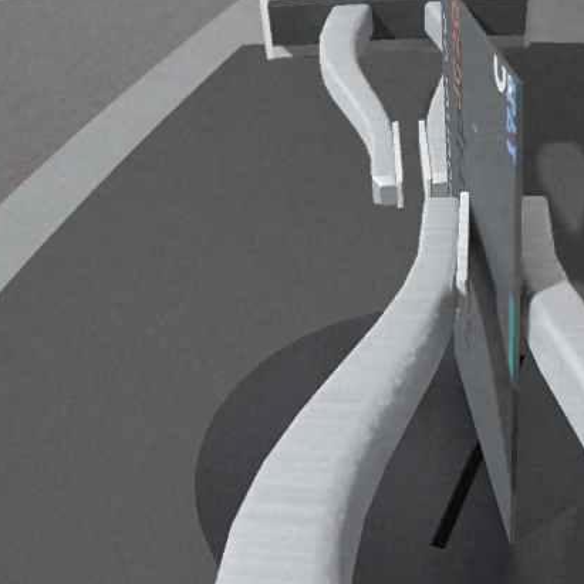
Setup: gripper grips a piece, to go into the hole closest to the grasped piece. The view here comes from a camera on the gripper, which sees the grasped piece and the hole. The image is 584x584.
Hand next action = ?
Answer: Turn the piece 29° clockwise, as seen from its top. Then slide it straight in.
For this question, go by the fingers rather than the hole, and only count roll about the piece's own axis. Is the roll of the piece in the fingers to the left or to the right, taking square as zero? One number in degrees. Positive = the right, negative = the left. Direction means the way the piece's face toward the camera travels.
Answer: 12
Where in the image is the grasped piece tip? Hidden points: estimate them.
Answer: [481, 439]
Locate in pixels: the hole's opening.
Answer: [483, 440]
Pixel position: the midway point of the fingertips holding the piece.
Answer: [486, 214]
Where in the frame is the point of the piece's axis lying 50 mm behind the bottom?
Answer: [476, 231]
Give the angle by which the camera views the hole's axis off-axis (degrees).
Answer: 43°
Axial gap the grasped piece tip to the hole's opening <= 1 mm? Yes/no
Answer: yes
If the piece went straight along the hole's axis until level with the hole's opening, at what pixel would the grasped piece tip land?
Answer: [481, 439]
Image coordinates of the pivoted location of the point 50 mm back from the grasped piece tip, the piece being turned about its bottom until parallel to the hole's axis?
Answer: [476, 231]
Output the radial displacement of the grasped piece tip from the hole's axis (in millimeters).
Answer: 0.5 mm
